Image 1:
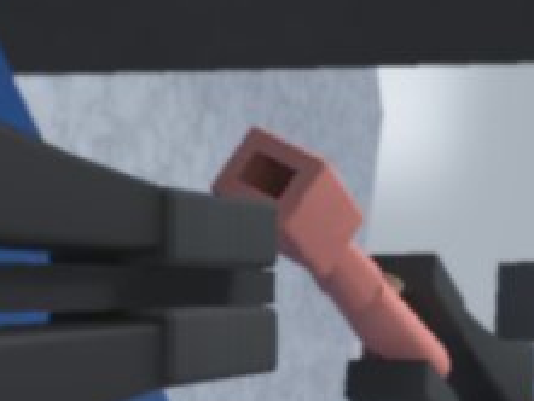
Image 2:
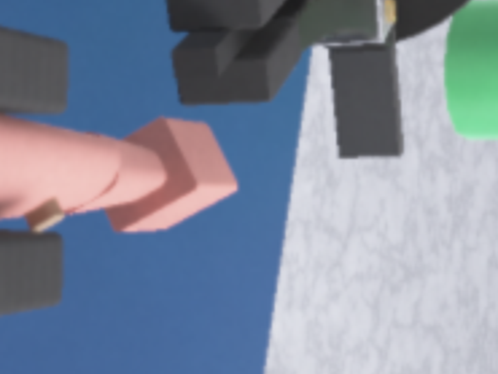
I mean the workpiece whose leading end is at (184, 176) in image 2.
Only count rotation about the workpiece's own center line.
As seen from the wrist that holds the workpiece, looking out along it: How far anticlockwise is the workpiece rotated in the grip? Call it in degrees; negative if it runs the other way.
29
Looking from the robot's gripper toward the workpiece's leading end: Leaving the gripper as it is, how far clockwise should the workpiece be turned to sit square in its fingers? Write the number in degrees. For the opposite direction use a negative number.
29
